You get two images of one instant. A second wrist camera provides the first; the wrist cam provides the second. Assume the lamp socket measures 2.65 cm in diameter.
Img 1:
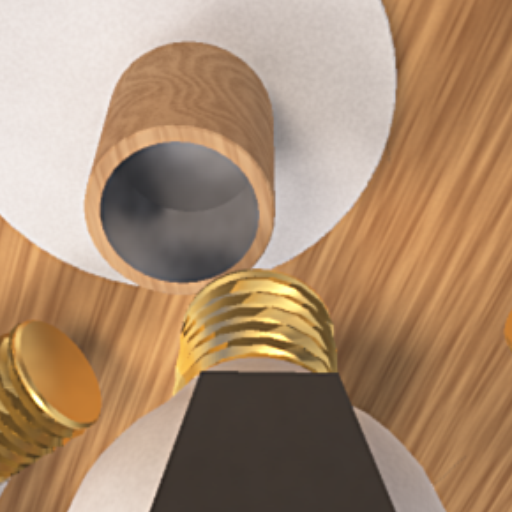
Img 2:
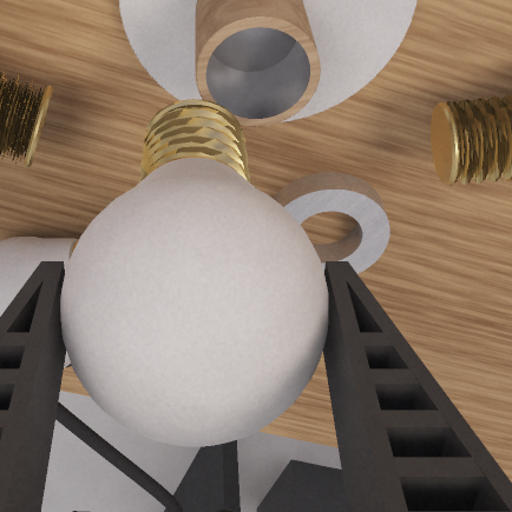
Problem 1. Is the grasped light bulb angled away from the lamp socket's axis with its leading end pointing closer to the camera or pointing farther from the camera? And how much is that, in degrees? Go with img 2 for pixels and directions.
0°

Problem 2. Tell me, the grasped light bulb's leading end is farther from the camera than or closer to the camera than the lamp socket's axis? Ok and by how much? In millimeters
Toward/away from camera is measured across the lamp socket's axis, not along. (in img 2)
12 mm farther

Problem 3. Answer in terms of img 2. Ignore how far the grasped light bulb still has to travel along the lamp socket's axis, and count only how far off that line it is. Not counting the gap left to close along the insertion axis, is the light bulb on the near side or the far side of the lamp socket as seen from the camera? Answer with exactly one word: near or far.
far
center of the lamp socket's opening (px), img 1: (179, 215)
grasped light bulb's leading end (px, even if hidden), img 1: (257, 330)
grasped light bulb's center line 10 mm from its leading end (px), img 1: (257, 365)
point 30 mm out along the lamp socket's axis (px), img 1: (167, 314)
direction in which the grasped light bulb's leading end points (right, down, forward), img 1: [0.00, -0.58, 0.82]
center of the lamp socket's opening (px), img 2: (258, 75)
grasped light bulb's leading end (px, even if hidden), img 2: (194, 140)
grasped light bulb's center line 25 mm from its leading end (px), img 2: (194, 201)
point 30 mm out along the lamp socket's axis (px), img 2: (267, 140)
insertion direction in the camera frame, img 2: [0.00, -0.58, 0.82]
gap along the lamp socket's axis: 10 mm
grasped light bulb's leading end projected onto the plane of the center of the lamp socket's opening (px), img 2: (194, 118)
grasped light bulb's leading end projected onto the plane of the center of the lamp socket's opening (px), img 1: (257, 298)
